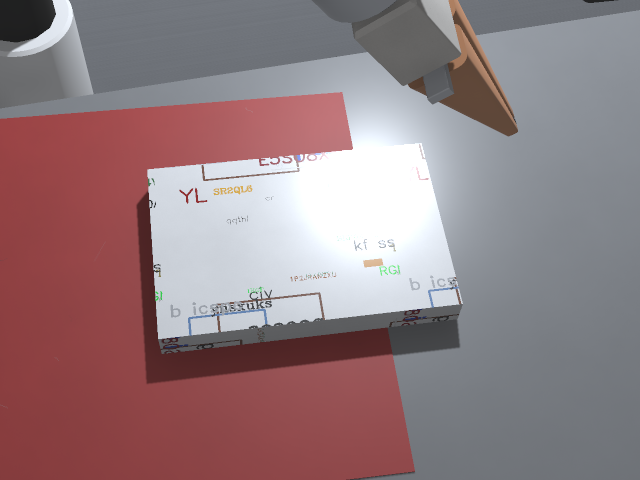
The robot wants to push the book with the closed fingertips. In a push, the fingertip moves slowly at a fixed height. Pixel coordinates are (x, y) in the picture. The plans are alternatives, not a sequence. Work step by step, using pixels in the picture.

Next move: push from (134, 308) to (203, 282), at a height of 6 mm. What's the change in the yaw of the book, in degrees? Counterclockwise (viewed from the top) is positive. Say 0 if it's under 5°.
Center of mass: (298, 242)
Looking along the push, its line passes 1 mm left of the center of mass.
That leaves almost no lever to turn it.
Answer: 0

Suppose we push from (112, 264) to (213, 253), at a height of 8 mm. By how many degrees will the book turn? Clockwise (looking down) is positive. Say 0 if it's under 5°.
Center of mass: (298, 242)
Looking along the push, its line passes 1 mm left of the center of mass.
That leaves almost no lever to turn it.
Answer: 0
